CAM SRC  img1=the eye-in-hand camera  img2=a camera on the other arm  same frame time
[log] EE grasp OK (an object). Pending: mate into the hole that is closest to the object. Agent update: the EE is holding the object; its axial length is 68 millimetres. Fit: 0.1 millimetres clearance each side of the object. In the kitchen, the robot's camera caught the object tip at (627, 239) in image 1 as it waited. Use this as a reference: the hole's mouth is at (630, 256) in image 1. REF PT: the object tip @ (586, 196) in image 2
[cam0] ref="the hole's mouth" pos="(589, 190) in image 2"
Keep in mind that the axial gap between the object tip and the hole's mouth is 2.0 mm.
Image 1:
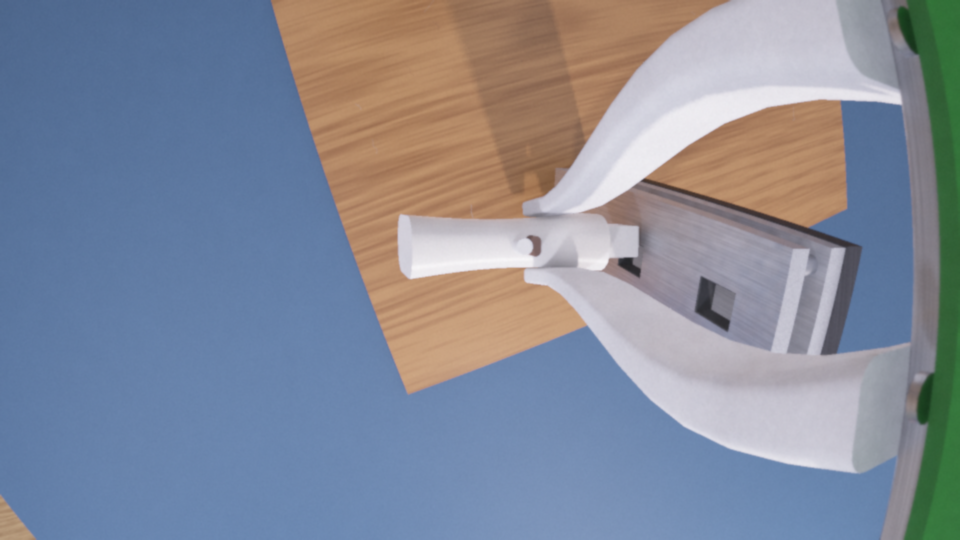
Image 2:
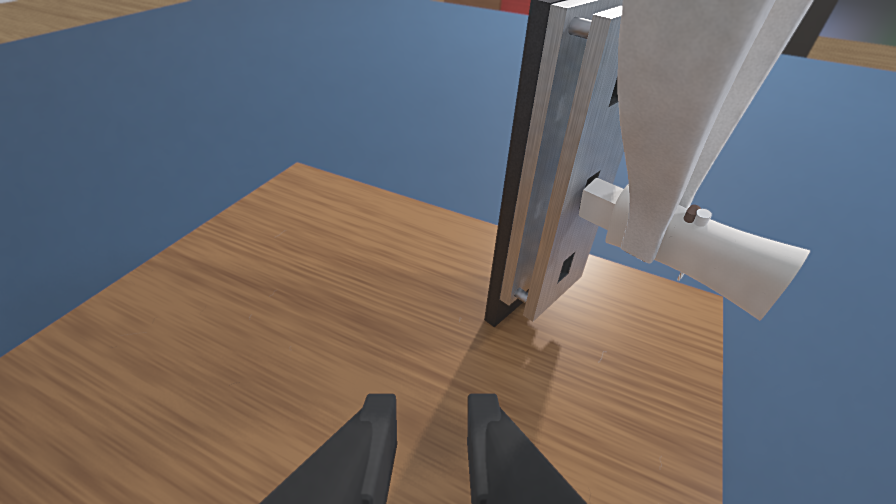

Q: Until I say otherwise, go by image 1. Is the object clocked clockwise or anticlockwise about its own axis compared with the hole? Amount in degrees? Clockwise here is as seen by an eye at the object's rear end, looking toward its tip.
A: 10° anticlockwise
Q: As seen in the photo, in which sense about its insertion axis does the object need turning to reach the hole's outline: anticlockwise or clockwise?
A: clockwise
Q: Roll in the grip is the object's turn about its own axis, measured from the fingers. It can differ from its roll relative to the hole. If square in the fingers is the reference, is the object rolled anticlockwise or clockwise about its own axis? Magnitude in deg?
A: 6° clockwise
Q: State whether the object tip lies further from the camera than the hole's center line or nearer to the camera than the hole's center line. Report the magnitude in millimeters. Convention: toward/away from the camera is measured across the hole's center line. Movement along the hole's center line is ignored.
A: 1.8 mm nearer
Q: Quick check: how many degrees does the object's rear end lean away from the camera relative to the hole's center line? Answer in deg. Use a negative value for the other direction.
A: -1
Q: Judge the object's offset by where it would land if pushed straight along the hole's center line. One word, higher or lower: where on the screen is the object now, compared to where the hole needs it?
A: higher
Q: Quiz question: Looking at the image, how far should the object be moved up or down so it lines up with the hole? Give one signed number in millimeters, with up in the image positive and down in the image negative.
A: -5.2 mm
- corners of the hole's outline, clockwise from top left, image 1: (621, 236), (643, 247), (639, 277), (618, 264)
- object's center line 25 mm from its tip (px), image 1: (554, 241)
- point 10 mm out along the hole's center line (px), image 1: (602, 257)
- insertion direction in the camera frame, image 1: [0.96, -0.04, 0.26]
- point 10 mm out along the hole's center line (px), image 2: (612, 200)
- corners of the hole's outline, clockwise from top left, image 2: (587, 179), (599, 171), (591, 199), (579, 208)
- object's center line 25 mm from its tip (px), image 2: (648, 225)
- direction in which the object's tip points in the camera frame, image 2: [-0.72, -0.47, 0.51]
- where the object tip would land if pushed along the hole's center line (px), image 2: (582, 194)
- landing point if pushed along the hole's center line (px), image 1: (632, 239)
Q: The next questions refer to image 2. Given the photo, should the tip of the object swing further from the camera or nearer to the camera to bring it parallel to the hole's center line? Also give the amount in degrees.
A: 0°
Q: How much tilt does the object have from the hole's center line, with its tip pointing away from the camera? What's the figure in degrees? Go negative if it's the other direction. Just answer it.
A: 0
